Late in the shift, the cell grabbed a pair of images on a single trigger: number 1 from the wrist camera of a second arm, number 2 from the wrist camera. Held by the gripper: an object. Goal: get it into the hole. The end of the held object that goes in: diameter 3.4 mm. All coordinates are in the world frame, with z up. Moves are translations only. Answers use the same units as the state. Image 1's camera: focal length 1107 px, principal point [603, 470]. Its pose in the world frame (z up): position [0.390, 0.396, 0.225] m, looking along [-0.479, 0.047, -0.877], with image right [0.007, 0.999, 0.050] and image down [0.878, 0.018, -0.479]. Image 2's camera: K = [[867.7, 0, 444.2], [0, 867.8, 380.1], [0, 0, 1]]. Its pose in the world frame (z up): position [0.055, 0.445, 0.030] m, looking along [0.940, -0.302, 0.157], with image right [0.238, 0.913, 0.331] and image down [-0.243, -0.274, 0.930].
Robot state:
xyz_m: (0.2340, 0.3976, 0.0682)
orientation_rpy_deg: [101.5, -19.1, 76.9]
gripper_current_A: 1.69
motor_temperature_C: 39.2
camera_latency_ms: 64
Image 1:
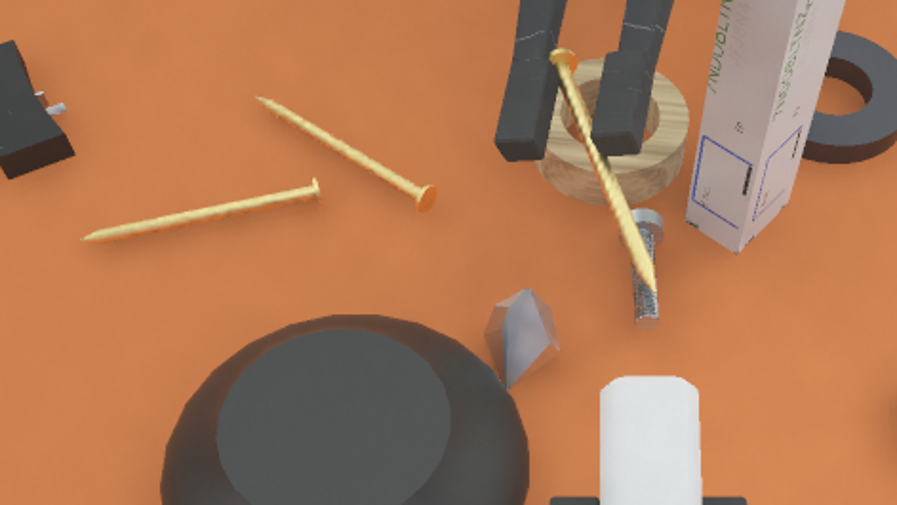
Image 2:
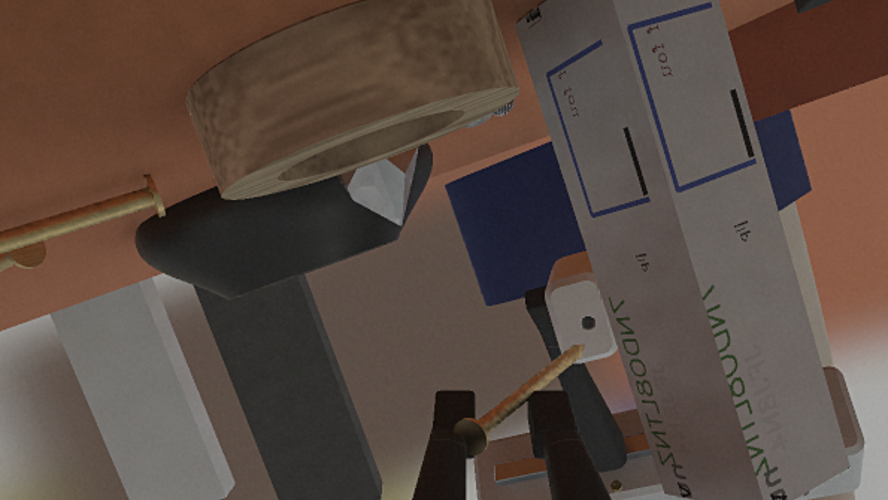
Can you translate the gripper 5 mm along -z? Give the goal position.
(0.2340, 0.3976, 0.0632)
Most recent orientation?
[101.5, -19.1, 76.9]
